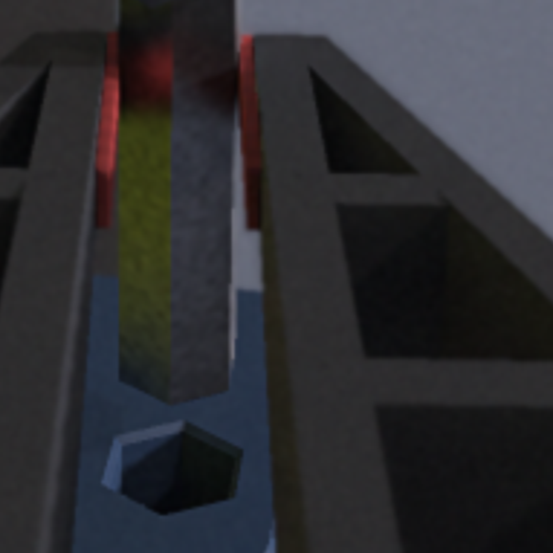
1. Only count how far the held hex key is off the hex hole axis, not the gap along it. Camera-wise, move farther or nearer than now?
Nearer
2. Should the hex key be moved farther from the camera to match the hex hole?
No
